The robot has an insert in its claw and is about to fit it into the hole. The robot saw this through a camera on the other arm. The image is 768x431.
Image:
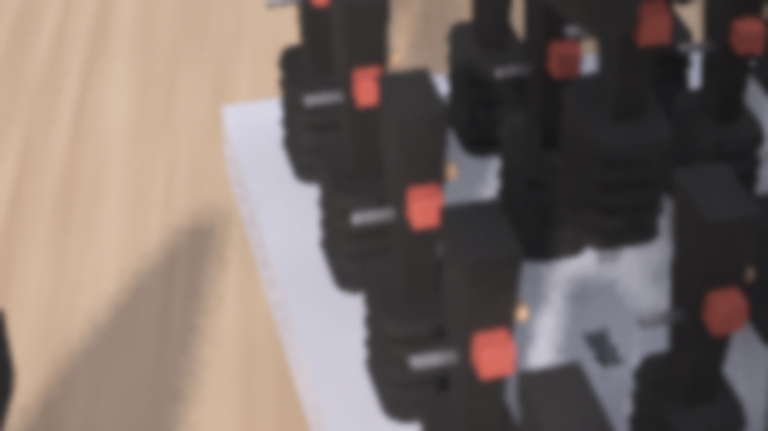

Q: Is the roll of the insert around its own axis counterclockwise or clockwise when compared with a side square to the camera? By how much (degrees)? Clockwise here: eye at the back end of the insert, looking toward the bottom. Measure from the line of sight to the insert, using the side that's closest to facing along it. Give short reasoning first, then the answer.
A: Across its bottom, its midline runs from (591, 247) to (611, 244)
Square to the camera, that would run from (590, 244) to (612, 247)
So it's rolled about 24° counterclockwise
So: 24° counterclockwise
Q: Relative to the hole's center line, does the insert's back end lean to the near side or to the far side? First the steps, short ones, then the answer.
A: If it were straight, the insert would be seen about 53° from end-on
It's seen about 48° from end-on
Its back end leans 53 - 48 = 5° to the near side, so its bottom points to the far side
So: Near side
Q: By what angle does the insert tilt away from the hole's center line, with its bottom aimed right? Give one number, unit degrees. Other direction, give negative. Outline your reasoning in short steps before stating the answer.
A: Bottom at (601, 245)
20 mm back along its center line: (619, 99)
If it were straight, that would be at (614, 88)
The difference has a component of 6.5 px right
At about 9.99 px/mm, that's 6.5 / 9.99 = 0.7 mm
Its back end leans asin(0.7 / 20) = 2° that way, so its bottom points left
So: -2
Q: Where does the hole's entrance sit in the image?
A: (603, 346)
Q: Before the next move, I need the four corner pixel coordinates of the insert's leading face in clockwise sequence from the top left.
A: (582, 229), (603, 226), (620, 262), (599, 265)
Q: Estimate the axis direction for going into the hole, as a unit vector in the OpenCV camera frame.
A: [-0.02, 0.75, 0.66]
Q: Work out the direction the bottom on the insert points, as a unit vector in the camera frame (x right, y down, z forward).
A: [-0.04, 0.69, 0.73]
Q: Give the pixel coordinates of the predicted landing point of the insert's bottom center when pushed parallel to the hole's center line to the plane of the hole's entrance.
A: (592, 351)
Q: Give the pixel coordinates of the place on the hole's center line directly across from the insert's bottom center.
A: (613, 241)
